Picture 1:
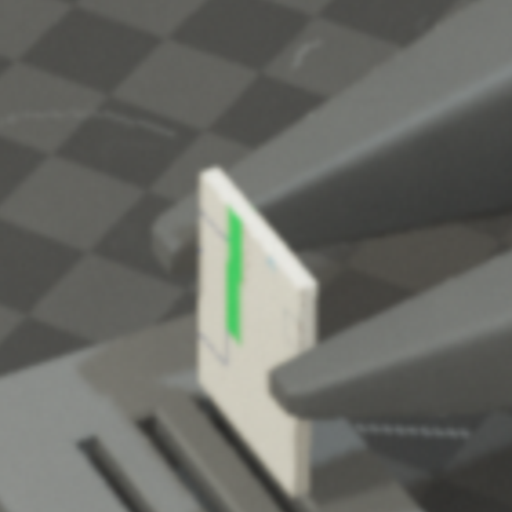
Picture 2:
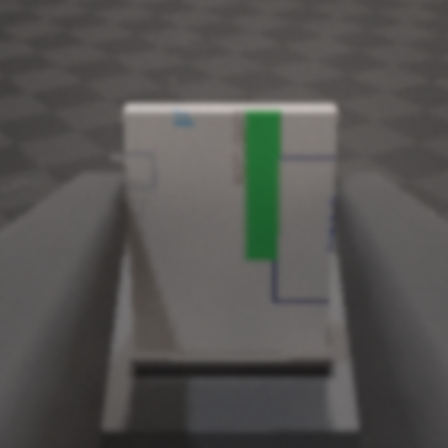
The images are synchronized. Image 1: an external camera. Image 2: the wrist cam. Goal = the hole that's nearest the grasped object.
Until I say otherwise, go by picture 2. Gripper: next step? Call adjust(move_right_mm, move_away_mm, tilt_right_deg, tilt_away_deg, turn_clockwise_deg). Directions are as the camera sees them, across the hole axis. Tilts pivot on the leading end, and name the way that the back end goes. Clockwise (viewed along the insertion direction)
adjust(0.2, -0.1, 0, 0, 0)
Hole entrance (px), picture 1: (252, 452)
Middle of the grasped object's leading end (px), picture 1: (253, 436)
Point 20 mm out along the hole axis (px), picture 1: (255, 325)
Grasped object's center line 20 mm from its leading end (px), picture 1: (256, 307)
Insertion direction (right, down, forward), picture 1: [0.00, 0.70, 0.72]
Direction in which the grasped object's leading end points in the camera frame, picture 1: [0.00, 0.70, 0.72]
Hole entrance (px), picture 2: (231, 369)
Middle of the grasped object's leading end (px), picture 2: (230, 350)
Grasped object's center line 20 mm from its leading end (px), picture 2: (230, 204)
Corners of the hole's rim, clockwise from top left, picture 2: (134, 362), (329, 362), (330, 375), (132, 375)
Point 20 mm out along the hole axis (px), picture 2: (231, 226)
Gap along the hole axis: 3 mm
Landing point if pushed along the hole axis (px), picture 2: (230, 368)
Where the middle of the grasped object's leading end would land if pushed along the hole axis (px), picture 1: (252, 453)

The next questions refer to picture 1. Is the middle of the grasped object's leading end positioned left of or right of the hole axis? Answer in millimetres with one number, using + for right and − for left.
0
